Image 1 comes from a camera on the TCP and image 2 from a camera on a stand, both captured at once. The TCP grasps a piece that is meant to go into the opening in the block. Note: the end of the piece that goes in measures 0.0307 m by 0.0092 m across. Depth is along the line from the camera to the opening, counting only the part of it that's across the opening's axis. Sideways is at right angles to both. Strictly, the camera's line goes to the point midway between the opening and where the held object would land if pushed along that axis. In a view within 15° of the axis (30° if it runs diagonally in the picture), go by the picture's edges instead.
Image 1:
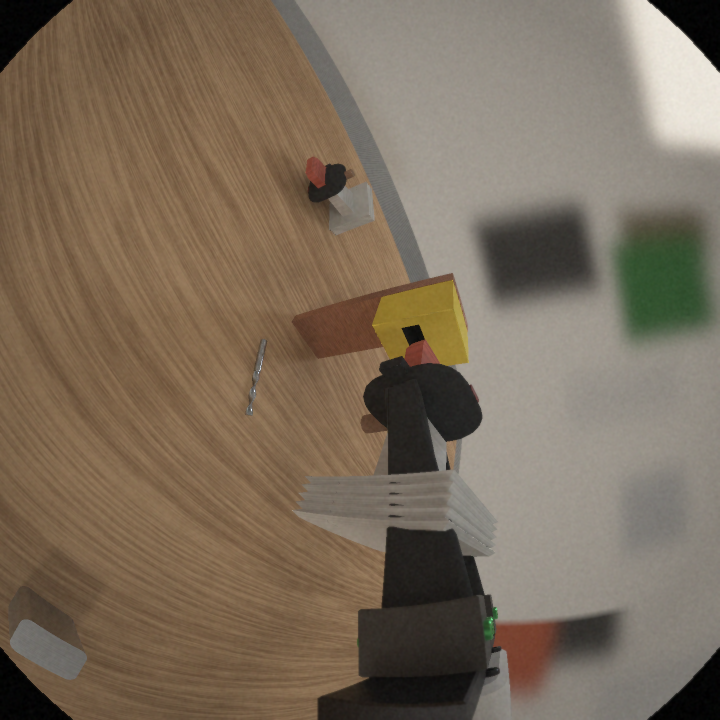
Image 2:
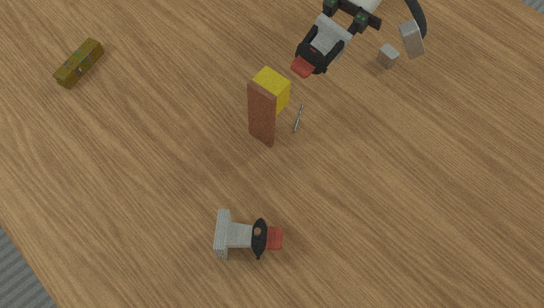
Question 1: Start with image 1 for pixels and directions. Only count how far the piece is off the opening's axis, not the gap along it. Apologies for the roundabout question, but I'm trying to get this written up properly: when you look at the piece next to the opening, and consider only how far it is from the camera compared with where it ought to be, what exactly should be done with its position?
Move it farther from the camera
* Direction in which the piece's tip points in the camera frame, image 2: [-0.61, 0.70, -0.36]
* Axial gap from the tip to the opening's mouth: 27.3 mm
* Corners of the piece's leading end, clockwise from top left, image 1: x=412, y=343, x=425, y=339, x=444, y=371, x=432, y=374
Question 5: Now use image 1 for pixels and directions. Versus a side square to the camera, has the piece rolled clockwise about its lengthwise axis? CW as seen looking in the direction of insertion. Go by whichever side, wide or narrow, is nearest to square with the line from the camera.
No
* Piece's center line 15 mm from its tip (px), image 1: x=427, y=379
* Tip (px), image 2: x=297, y=72
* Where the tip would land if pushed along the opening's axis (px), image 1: x=432, y=325
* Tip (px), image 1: x=429, y=357
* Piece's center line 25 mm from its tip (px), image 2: x=307, y=61
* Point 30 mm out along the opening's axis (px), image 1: x=413, y=382
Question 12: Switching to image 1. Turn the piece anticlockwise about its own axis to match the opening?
No
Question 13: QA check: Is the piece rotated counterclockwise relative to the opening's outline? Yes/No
Yes
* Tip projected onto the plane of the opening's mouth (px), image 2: x=285, y=84
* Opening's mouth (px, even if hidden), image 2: x=277, y=85
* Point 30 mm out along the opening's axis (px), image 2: x=289, y=72
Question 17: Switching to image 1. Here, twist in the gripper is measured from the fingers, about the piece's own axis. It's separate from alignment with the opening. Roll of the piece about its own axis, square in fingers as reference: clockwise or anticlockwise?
Anticlockwise
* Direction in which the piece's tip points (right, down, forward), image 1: [0.23, -0.70, 0.67]
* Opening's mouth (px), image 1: x=418, y=346
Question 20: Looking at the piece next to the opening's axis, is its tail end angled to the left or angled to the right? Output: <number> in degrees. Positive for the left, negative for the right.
-1
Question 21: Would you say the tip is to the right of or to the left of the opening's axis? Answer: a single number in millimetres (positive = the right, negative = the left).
+7.0
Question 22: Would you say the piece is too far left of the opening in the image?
No
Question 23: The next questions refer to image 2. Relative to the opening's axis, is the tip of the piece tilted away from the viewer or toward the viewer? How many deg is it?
0 degrees
